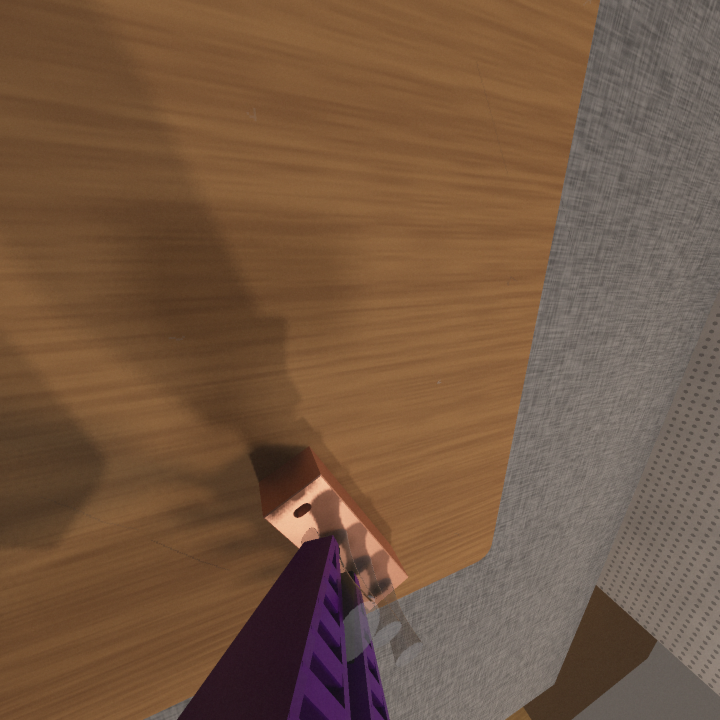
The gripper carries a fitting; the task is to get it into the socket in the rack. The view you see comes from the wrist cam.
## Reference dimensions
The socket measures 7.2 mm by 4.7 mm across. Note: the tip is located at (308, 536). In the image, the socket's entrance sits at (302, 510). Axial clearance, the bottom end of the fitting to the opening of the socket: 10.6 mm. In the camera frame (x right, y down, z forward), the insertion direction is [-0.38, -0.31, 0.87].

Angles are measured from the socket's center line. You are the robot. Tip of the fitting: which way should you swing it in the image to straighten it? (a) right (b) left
a
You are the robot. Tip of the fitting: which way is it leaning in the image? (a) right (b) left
b
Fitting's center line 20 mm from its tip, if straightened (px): (325, 594)
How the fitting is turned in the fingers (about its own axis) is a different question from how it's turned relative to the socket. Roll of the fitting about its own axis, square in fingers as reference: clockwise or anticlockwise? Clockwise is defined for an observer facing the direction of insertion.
Anticlockwise
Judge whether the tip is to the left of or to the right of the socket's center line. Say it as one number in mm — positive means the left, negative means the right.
0.3
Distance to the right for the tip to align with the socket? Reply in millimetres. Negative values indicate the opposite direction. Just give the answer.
0.3
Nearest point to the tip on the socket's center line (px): (308, 533)
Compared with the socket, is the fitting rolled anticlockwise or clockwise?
Anticlockwise
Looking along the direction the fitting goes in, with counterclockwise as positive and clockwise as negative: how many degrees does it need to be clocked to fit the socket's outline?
-13.9°
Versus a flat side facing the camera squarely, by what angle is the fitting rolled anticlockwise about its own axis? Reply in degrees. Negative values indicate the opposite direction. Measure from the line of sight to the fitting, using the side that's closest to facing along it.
25.5
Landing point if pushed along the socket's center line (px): (302, 512)
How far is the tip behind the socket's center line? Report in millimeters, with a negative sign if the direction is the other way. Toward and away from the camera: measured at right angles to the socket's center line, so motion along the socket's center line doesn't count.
1.1
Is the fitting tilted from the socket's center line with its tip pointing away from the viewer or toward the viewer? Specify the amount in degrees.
15.6° away
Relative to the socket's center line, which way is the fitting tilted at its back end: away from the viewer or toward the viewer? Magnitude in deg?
15.6° toward
